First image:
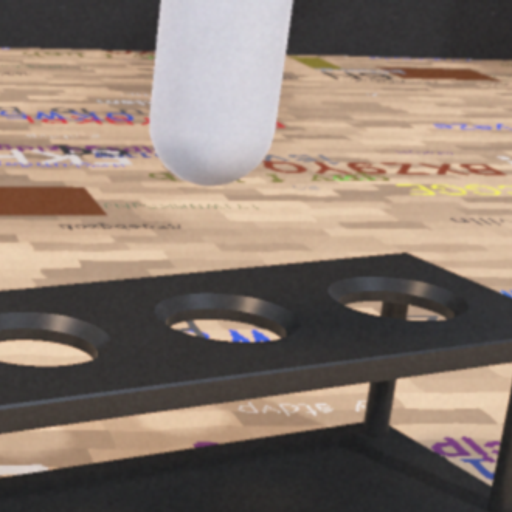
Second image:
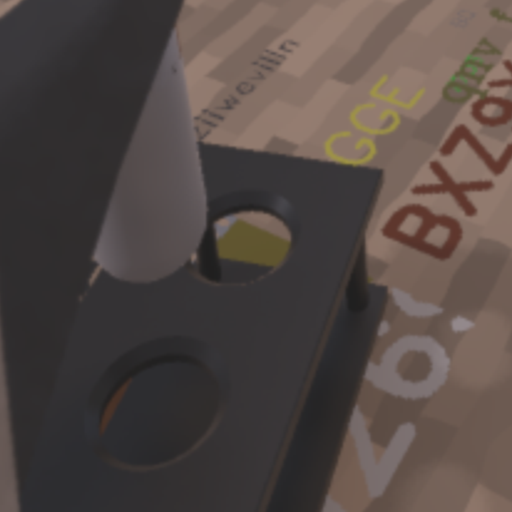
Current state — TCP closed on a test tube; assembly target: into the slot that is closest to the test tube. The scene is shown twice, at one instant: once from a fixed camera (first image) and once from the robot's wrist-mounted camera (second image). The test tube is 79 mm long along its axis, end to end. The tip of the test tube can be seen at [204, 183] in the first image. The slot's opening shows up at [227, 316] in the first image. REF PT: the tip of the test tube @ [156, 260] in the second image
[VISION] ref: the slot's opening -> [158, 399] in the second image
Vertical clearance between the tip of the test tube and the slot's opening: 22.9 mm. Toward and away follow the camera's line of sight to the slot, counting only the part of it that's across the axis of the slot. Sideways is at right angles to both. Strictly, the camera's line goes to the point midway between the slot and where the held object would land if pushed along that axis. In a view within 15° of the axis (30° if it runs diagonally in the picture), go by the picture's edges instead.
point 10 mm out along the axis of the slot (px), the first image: [233, 257]
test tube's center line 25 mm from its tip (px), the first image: [224, 17]
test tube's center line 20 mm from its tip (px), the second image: [137, 166]
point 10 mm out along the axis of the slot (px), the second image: [151, 357]
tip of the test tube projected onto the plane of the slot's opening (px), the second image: [171, 355]
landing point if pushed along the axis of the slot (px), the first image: [190, 323]
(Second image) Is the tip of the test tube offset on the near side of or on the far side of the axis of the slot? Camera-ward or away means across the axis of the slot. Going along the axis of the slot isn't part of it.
far side
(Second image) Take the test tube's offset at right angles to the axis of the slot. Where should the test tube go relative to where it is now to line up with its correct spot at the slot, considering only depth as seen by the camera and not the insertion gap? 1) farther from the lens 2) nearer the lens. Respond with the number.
2
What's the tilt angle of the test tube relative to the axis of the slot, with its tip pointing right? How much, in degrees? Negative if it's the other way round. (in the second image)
1
